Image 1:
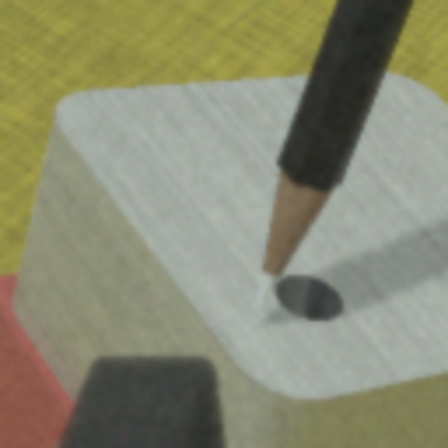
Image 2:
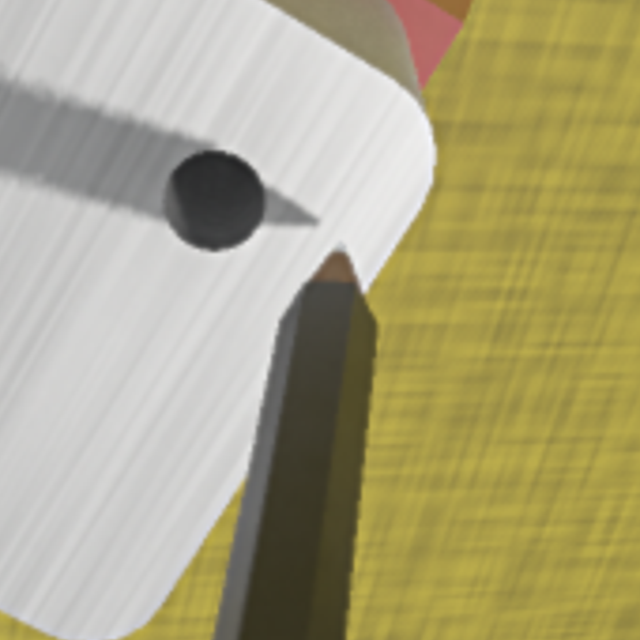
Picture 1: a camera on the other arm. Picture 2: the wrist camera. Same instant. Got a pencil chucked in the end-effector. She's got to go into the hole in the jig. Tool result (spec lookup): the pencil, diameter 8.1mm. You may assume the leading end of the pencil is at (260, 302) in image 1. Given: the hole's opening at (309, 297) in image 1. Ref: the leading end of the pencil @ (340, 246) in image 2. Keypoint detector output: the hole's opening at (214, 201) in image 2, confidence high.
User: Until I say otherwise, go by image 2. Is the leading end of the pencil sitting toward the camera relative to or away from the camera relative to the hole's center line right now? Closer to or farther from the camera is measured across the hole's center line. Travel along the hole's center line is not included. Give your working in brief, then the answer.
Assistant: Image 2: leading end at (340, 246), hole at (214, 201)
Image 1: leading end at (260, 302), hole at (309, 297)
Let g be the gap along the axis, d the offset away from image 2's camera, and s the offset to the right in image 2
s ≈ 10.9 mm
In image 2 it looks 3.6 mm out along the axis: 0.31 g + 0.95 d - 0.08 s = 3.6
In image 1 it looks -2.5 mm out along the axis: 0.81 g + 0.11 d - 0.58 s = -2.5
Solving: g = 4.3 mm, d = 3.3 mm
Final answer: Away
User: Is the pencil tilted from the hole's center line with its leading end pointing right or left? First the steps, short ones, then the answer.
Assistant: Leading end at (340, 246)
50 mm back along its center line: (302, 488)
If it were straight, that would be at (372, 493)
The difference has a component of 69.2 px left
At about 14.55 px/mm, that's 69.2 / 14.55 = 4.8 mm
Its tail end leans asin(4.8 / 50) = 6° that way, so its leading end points right
Final answer: Right
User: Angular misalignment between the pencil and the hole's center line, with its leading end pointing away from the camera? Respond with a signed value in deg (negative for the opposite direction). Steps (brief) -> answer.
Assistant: Leading end at (340, 246)
50 mm back along its center line: (302, 488)
If it were straight, that would be at (372, 493)
The difference has a component of 7.8 px toward the camera
At about 13.23 px/mm, that's 7.8 / 13.23 = 0.6 mm
Its tail end leans asin(0.6 / 50) = 1° that way, so its leading end points away from the camera
Final answer: 1
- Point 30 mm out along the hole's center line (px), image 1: (379, 103)
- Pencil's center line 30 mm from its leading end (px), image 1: (341, 88)
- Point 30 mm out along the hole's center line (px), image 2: (212, 326)
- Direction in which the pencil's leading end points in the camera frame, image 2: [0.10, -0.54, 0.84]
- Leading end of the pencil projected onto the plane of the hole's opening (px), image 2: (338, 229)
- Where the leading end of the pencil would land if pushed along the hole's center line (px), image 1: (251, 328)
